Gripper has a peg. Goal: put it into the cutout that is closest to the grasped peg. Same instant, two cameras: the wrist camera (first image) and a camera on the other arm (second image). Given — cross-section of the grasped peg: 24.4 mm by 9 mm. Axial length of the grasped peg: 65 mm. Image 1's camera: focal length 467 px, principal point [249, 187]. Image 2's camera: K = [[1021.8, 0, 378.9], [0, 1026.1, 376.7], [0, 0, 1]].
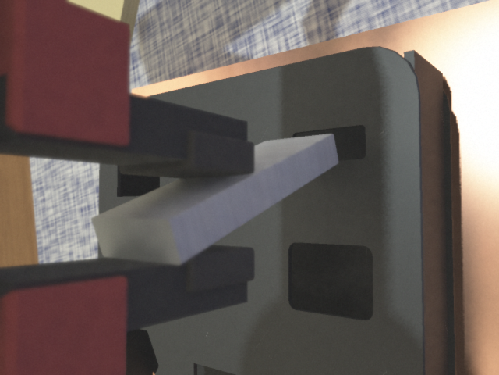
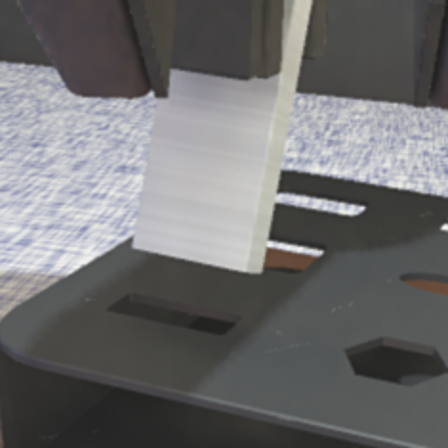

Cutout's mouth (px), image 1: [327, 145]
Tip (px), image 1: [299, 151]
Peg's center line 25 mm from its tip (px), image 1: [251, 177]
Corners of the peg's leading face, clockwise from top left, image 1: [264, 141], [333, 133], [338, 163], [270, 168]
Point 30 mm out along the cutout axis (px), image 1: [272, 132]
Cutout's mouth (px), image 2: [175, 313]
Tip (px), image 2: [197, 260]
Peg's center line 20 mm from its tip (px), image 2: [215, 158]
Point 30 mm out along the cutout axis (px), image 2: [174, 165]
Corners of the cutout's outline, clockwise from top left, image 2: [104, 310], [129, 292], [244, 316], [223, 336]
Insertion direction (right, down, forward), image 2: [-0.09, 0.89, 0.46]
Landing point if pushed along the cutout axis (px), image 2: [196, 311]
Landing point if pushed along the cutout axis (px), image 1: [317, 155]
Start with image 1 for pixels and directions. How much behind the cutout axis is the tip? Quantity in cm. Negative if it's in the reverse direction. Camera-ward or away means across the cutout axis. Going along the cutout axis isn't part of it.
0.25
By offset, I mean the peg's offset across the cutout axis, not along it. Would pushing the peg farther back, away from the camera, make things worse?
Yes
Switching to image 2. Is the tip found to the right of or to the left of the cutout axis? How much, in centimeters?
0.43 cm right
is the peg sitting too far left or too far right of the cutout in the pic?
too far right
